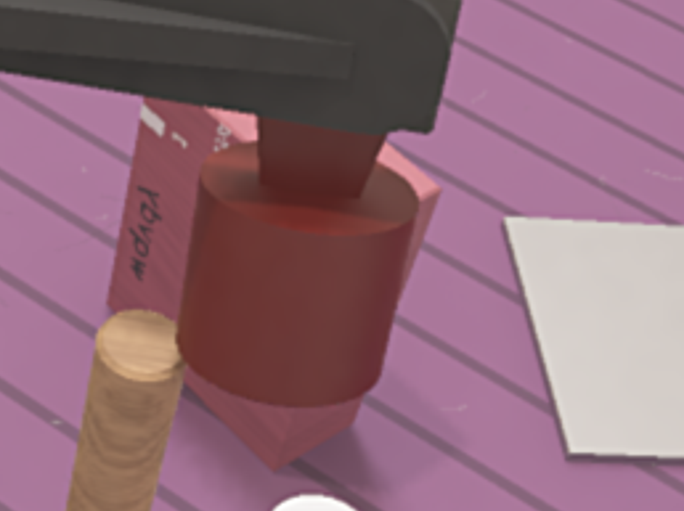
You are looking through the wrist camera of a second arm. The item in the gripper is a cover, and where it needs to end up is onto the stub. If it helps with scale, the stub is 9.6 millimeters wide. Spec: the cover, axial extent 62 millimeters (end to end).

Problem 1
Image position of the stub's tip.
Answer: [143, 341]

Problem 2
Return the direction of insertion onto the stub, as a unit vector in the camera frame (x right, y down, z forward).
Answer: [-0.11, 0.65, 0.75]

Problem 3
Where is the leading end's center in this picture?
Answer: [278, 353]

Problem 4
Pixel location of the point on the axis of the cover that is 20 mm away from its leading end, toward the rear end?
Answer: [312, 169]

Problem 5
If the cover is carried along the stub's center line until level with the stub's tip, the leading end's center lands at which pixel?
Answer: [271, 374]

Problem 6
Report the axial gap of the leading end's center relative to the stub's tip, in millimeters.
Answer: 3 mm

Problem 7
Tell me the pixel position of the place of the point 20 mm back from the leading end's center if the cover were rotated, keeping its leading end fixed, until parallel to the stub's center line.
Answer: [322, 209]

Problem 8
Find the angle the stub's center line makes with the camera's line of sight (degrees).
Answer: 42°

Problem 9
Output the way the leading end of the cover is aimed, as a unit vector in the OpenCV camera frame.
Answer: [-0.10, 0.85, 0.51]

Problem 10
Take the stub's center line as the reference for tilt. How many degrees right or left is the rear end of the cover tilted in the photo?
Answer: 5° left.

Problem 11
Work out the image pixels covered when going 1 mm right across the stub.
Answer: 9.9

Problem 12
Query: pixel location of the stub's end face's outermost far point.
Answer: [152, 312]

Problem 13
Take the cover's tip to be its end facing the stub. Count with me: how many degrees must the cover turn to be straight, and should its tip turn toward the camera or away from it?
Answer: 18 degrees, away from the camera.

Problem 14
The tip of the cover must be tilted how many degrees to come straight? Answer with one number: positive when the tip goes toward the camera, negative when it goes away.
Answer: -18°

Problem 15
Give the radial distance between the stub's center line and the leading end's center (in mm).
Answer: 13 mm
